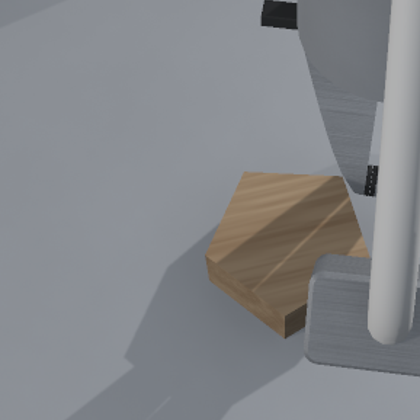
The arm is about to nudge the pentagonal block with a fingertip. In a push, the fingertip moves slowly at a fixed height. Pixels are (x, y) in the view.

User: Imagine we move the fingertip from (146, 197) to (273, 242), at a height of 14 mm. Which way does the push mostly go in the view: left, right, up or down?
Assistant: right

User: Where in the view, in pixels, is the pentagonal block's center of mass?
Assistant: (289, 248)

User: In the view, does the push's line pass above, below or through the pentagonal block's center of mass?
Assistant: Through it

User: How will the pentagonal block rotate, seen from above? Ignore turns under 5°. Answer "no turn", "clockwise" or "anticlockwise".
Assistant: no turn
